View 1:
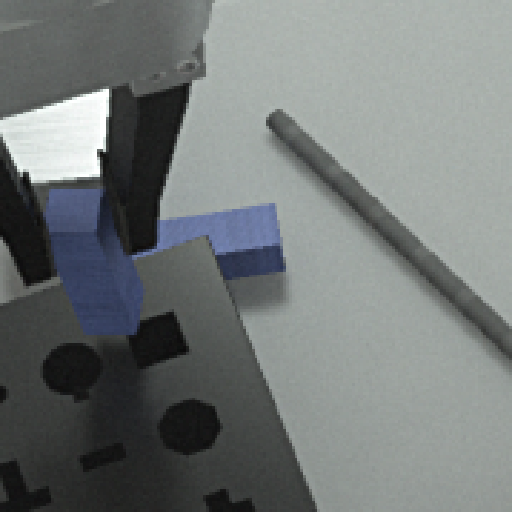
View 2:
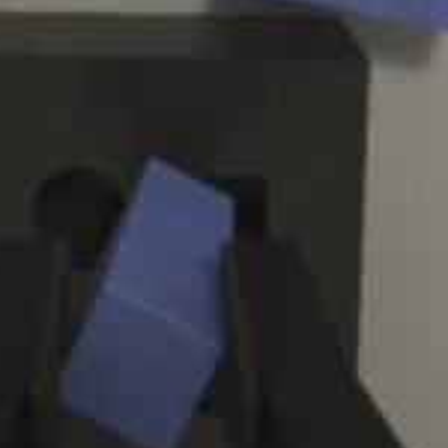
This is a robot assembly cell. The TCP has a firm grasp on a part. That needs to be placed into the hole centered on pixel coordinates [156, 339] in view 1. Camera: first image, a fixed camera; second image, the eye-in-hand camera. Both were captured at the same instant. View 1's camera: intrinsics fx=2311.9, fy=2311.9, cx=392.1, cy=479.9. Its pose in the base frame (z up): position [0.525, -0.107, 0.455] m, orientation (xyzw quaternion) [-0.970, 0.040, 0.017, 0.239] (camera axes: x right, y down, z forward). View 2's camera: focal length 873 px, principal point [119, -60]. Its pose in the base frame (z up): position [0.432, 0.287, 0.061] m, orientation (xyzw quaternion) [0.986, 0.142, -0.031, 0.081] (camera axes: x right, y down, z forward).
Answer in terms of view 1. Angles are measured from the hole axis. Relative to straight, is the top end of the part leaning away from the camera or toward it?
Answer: It leans 5 degrees away from the camera.
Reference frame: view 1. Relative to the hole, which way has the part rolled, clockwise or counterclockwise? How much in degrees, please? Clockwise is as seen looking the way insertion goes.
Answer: 25° clockwise
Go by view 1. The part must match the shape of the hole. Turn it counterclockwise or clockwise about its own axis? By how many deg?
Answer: 25° counterclockwise
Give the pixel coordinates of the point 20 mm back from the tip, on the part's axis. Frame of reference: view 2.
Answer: [159, 272]
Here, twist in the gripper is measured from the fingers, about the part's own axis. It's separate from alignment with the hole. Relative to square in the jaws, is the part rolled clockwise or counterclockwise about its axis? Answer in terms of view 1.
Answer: Clockwise
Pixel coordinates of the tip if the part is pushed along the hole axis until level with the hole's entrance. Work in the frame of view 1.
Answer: [121, 334]
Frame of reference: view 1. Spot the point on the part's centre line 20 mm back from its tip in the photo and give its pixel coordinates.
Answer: [96, 268]
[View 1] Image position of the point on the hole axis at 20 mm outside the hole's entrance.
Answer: [145, 300]
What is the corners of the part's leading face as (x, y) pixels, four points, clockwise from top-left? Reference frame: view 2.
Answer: [150, 155], [233, 198], [193, 277], [111, 234]
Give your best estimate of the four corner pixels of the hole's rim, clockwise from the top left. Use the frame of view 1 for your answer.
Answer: [123, 326], [174, 309], [190, 352], [139, 370]
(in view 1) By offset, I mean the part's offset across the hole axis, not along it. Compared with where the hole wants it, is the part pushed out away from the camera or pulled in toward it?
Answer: Pushed out
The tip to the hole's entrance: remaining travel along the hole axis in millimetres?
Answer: 11.1 mm
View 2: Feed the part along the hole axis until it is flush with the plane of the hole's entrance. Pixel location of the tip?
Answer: [173, 186]
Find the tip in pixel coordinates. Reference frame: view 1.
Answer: [115, 312]
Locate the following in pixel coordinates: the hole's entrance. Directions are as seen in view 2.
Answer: [223, 217]
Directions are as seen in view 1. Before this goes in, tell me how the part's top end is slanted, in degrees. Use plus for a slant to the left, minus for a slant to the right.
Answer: +4°
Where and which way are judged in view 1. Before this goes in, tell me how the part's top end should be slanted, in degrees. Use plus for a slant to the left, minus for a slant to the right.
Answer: -4°
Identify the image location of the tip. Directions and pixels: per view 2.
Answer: [172, 216]
